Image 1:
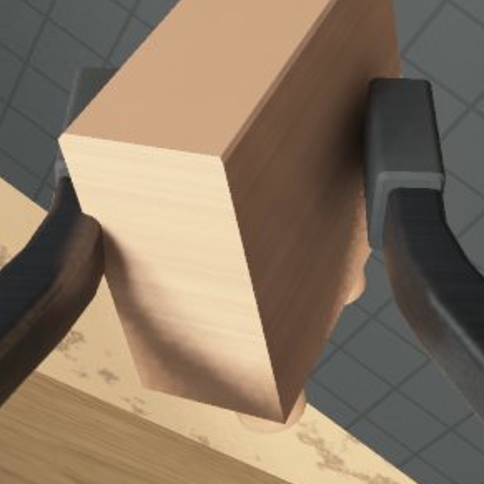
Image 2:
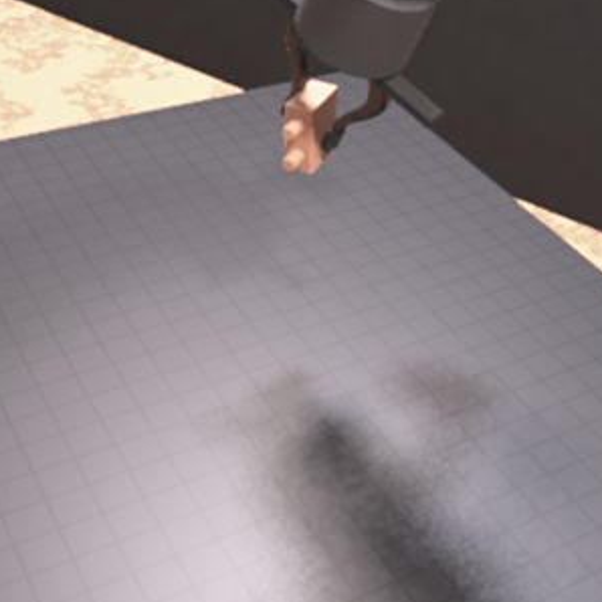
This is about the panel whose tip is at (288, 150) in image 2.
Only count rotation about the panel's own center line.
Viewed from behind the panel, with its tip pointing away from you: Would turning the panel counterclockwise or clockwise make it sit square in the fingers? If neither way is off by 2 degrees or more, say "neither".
Counterclockwise

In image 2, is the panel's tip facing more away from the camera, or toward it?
Toward

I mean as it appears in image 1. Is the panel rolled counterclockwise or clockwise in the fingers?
Clockwise

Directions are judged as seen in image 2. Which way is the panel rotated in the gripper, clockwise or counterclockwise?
Counterclockwise

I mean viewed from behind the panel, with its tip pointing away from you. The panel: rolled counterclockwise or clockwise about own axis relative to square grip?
Clockwise
